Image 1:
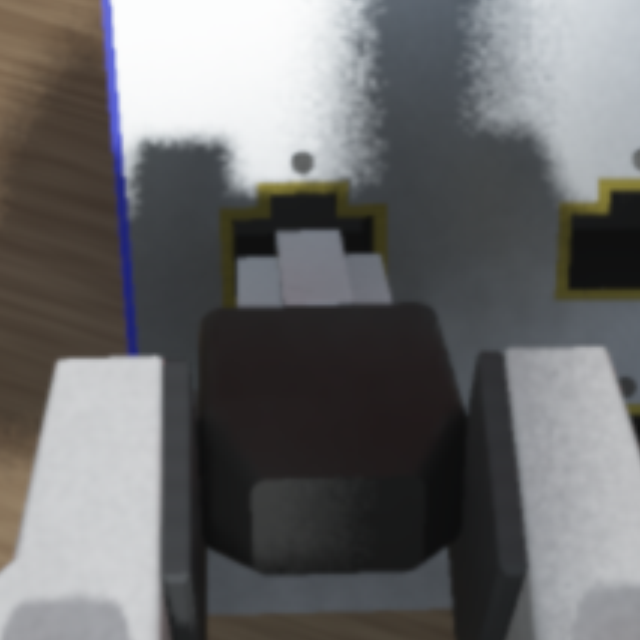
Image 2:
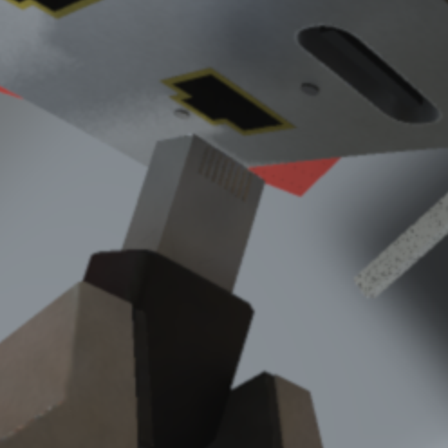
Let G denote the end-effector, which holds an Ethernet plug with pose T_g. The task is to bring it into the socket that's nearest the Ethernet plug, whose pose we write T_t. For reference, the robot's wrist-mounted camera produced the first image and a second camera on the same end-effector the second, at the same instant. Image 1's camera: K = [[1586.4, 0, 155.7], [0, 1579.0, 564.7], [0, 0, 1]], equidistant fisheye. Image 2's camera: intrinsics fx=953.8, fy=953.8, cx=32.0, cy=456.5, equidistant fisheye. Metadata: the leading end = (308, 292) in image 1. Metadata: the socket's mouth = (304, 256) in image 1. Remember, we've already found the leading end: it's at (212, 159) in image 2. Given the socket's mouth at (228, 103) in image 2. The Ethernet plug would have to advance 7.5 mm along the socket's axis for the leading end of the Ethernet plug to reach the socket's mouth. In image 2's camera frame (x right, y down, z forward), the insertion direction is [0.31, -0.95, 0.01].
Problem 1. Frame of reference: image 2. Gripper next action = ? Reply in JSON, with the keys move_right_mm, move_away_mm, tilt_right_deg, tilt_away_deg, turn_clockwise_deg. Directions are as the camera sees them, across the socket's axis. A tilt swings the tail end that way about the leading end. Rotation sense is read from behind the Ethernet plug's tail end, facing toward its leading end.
{"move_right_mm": -0.1, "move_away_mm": 0.2, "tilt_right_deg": 0, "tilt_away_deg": 0, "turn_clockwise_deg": 0}
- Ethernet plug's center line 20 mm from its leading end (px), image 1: (323, 403)
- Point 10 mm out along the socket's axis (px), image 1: (309, 301)
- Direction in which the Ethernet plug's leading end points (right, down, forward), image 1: [0.03, -0.55, 0.84]
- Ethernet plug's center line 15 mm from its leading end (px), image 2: (175, 278)
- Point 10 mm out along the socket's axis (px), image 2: (205, 178)
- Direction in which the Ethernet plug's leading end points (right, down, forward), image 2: [0.31, -0.95, 0.02]
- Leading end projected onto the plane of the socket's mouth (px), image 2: (229, 103)
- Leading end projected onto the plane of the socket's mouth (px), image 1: (304, 258)
